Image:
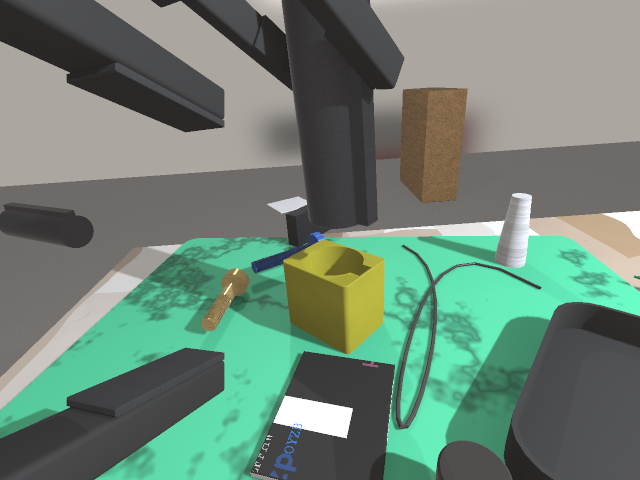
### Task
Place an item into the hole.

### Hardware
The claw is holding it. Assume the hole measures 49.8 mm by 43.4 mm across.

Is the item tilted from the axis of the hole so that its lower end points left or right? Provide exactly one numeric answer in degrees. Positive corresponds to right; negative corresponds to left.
2
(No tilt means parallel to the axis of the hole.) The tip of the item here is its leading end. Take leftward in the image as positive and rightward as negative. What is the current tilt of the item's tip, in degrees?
-2°
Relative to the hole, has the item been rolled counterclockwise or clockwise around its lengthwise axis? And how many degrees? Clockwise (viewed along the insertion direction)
0 degrees
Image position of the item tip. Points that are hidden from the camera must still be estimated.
[339, 217]
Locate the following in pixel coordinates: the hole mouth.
[333, 259]
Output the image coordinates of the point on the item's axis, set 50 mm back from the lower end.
[332, 139]
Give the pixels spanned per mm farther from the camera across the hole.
0.7
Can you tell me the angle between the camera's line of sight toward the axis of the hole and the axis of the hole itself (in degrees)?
62 degrees
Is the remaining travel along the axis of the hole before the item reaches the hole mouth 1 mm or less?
No
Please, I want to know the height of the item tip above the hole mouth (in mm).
33 mm
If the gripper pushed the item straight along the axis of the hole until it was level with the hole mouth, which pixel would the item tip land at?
[341, 261]
